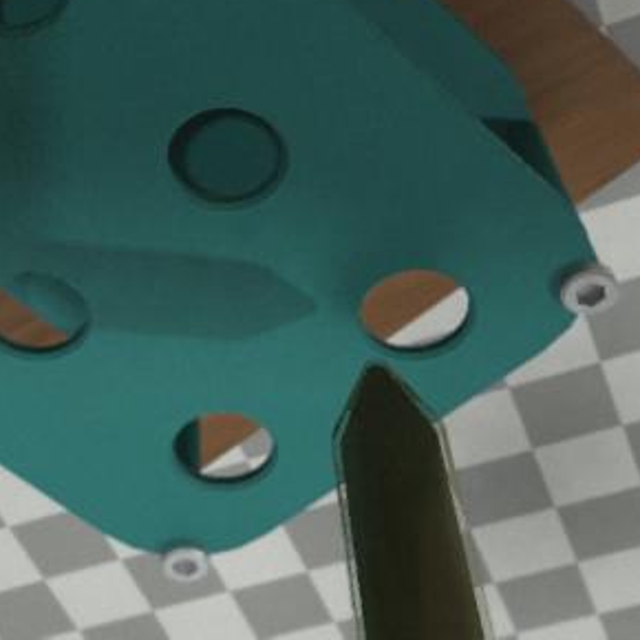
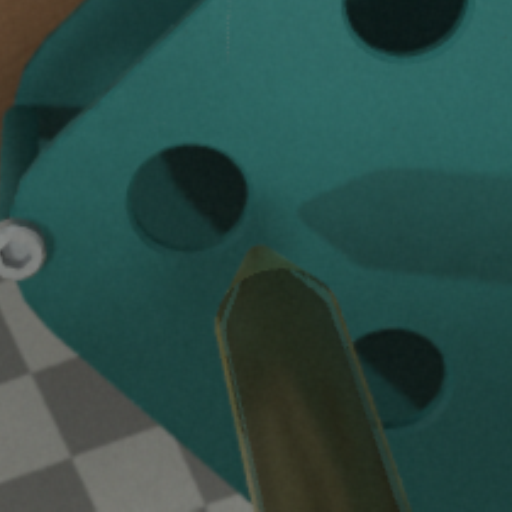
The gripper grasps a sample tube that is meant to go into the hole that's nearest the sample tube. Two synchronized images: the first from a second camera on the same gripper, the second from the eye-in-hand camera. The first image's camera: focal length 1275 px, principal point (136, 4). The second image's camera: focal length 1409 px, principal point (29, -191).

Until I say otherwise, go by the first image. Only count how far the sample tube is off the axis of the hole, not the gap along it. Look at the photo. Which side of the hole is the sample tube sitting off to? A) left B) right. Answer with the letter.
A
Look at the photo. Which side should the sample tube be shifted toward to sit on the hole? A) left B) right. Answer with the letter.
B
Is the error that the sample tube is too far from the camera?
No
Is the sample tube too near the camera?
Yes
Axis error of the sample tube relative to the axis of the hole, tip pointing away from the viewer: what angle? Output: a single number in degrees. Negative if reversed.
3
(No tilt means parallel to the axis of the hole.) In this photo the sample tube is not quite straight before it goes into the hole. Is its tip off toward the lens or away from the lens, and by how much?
Away from the lens, 3°
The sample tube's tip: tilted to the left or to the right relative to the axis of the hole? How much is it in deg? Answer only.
0 deg
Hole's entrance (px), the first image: (416, 316)
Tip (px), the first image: (375, 369)
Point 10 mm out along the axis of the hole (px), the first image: (430, 375)
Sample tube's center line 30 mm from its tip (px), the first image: (415, 586)
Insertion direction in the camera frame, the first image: [0.03, -0.47, 0.88]
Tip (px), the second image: (259, 257)
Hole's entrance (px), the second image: (190, 201)
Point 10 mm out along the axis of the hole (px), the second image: (199, 248)
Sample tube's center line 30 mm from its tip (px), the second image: (316, 458)
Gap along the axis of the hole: 10.1 mm
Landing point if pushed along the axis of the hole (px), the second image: (246, 209)
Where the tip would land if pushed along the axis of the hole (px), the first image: (364, 309)
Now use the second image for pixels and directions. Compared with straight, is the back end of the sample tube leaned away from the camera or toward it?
Away from the camera
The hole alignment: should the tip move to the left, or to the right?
Left
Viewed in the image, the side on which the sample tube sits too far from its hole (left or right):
Right
